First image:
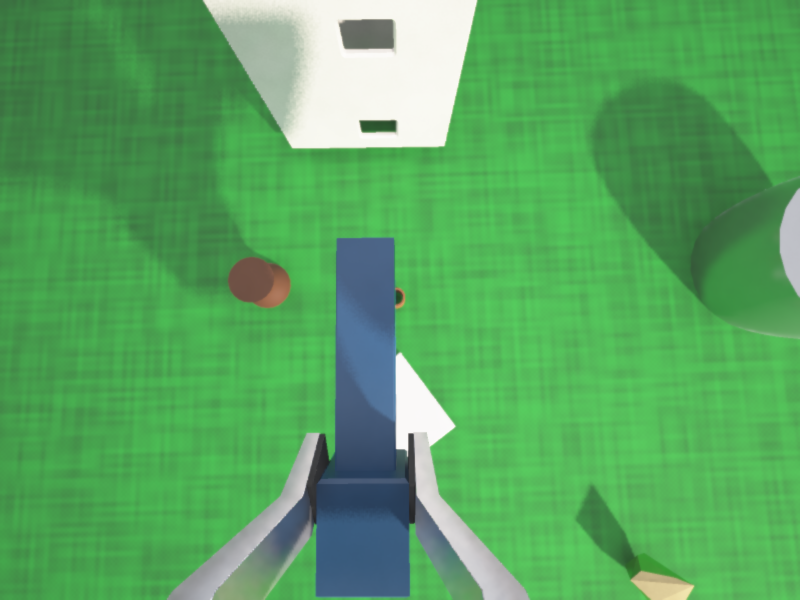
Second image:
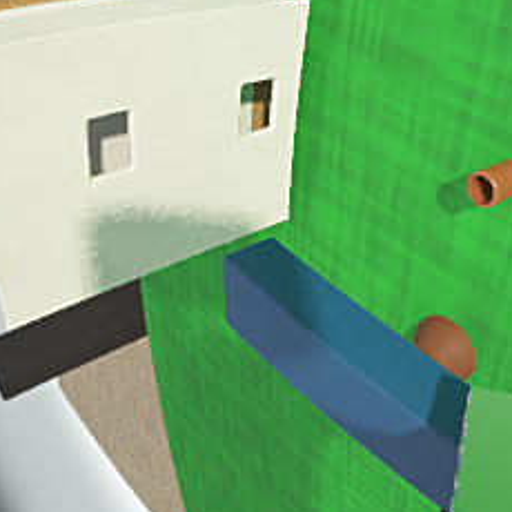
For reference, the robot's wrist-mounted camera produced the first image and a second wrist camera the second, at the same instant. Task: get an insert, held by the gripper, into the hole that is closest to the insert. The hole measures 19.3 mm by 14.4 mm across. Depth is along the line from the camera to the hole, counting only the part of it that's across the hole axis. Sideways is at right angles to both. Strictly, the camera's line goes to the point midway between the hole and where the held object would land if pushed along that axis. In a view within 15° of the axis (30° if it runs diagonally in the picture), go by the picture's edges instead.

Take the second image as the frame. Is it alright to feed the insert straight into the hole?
Yes. It's lined up and straight, so slide it straight in.
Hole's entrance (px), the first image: (367, 39)
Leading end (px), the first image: (367, 243)
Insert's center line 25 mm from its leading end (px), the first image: (367, 315)
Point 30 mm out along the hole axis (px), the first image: (367, 117)
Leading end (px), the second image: (249, 280)
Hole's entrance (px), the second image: (111, 146)
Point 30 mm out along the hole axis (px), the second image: (155, 191)
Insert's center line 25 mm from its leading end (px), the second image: (320, 342)
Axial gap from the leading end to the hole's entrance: 75 mm
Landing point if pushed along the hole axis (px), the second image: (111, 146)
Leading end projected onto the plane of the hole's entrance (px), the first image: (366, 39)
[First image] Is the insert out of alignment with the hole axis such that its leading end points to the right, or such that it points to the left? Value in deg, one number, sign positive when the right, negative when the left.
0.0
